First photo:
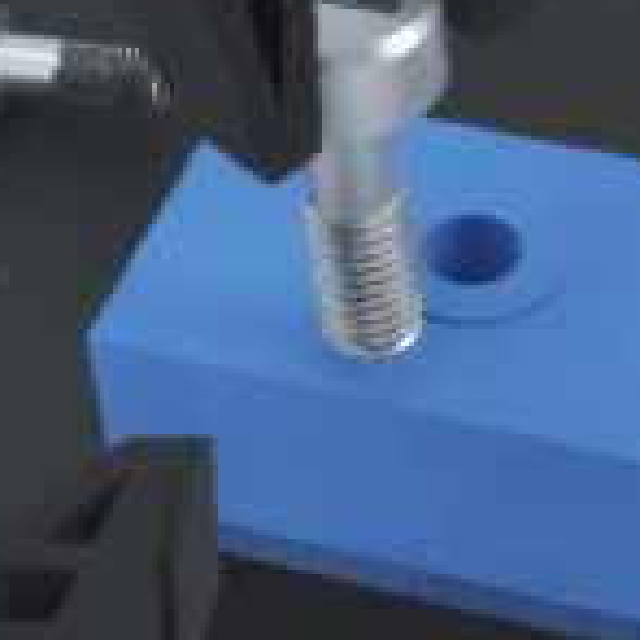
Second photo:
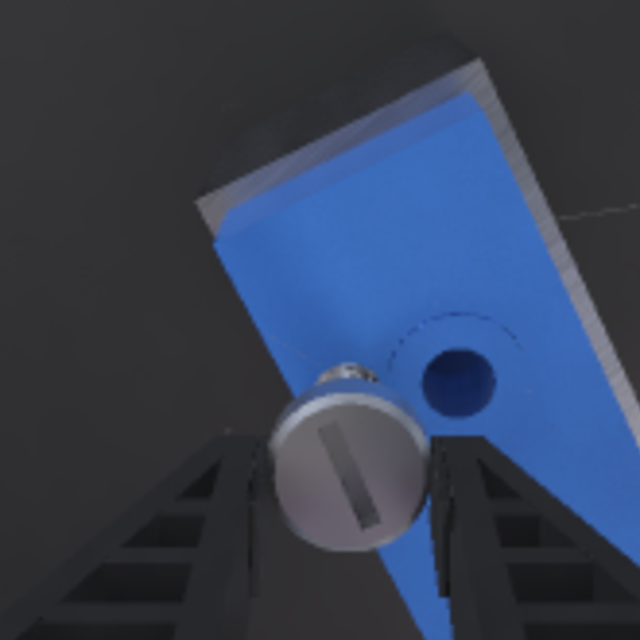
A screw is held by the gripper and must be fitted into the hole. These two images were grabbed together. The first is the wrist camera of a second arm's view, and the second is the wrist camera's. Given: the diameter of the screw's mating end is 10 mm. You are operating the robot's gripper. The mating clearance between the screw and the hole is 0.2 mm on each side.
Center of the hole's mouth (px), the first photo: (471, 249)
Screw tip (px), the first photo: (373, 326)
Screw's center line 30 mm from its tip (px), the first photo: (340, 72)
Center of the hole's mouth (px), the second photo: (458, 383)
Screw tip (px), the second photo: (348, 396)
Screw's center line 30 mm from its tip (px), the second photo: (349, 456)
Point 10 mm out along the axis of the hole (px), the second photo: (464, 406)
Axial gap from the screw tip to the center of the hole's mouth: 1 mm
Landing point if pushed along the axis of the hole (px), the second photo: (348, 393)
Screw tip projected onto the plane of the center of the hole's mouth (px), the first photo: (373, 336)

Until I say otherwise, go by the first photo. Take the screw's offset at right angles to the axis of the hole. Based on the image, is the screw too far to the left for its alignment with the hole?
Yes

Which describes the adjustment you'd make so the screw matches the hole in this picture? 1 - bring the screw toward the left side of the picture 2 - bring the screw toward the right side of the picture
2

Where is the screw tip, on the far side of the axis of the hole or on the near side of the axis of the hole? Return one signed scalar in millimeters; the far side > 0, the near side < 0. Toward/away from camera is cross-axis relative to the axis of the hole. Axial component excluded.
-12

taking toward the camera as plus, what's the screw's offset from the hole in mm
+12 mm

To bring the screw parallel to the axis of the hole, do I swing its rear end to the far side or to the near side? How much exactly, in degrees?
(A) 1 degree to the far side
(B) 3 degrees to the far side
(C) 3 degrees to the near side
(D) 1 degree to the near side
C

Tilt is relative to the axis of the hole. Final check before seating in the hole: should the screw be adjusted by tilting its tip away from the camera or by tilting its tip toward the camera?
It should be adjusted by tilting its tip 3° away from the camera.

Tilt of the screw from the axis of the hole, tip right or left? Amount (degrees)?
Right, 3 degrees

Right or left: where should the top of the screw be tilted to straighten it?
right

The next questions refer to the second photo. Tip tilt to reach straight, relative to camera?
4° toward the camera.

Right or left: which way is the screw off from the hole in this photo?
It's off to the left.

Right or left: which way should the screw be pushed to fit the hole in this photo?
It should be pushed to the right.
